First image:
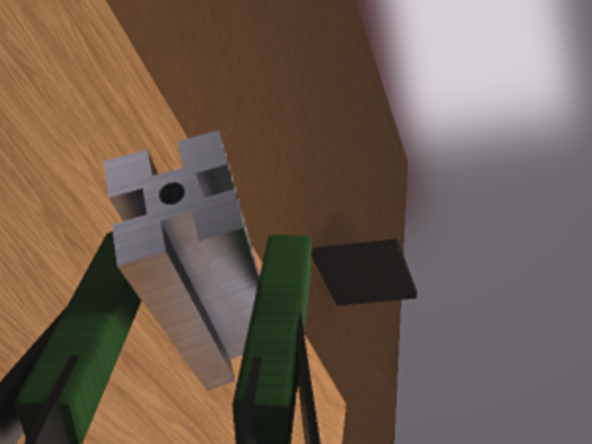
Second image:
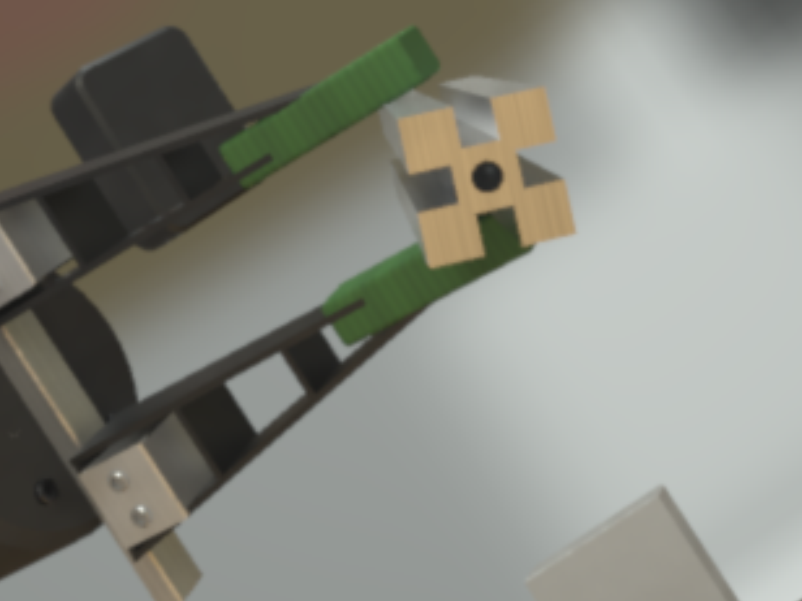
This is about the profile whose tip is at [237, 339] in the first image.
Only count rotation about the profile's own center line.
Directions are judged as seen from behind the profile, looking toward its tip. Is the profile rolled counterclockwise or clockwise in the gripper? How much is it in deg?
20° counterclockwise

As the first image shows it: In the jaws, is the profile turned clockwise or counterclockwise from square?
counterclockwise

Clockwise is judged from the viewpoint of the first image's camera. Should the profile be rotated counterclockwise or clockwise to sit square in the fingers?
clockwise
